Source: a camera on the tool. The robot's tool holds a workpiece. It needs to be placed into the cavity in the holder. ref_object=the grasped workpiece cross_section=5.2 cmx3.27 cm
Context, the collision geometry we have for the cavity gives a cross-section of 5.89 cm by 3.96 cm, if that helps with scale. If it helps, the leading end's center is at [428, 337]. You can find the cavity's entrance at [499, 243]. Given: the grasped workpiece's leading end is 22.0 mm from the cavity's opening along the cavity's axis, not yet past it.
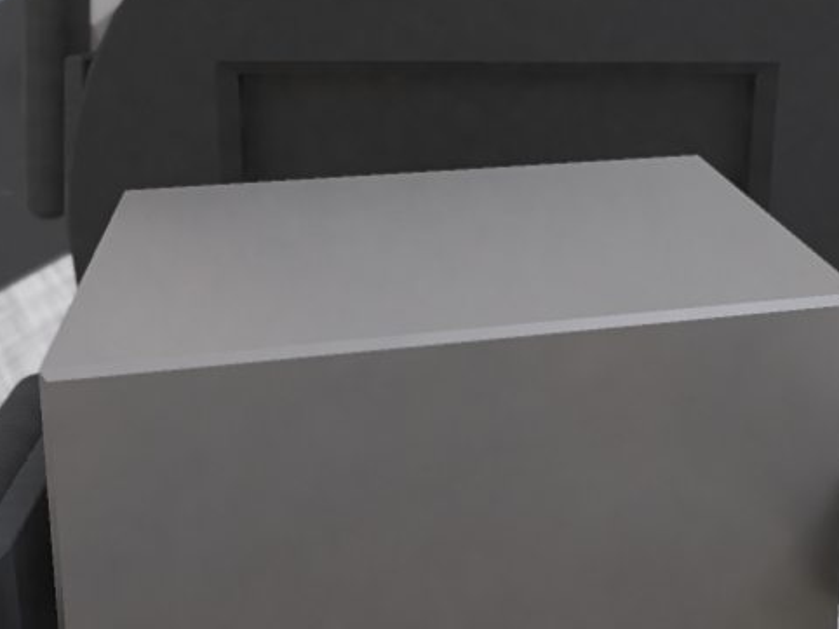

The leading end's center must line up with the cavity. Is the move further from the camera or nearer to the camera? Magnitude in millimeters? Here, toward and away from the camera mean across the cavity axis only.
further, 1 mm
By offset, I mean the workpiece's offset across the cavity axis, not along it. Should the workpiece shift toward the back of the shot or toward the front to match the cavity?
Toward the back
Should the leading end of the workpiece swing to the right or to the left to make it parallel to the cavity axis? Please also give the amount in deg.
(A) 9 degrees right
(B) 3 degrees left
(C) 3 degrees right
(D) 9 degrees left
A
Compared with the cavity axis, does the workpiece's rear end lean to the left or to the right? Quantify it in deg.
right, 9 degrees
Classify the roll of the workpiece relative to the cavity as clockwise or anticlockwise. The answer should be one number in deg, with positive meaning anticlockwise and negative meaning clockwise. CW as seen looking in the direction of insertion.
0
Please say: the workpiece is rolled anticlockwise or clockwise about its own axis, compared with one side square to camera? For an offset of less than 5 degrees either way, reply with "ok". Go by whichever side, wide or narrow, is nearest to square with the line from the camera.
clockwise
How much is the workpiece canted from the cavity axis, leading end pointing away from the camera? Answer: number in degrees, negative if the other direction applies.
3
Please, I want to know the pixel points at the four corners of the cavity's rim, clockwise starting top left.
[233, 78], [761, 78], [739, 392], [248, 400]
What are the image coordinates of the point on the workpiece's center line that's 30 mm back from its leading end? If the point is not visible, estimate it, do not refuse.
[482, 558]
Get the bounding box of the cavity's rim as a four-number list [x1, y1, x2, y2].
[233, 78, 761, 400]
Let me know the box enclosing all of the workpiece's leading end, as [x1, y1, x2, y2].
[133, 159, 690, 524]
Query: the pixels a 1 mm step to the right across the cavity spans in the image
8.6
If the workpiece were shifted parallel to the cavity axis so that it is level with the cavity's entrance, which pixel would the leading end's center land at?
[434, 234]
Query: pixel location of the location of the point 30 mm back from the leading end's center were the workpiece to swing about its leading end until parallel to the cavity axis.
[413, 582]
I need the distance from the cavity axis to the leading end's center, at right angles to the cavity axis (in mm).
8 mm
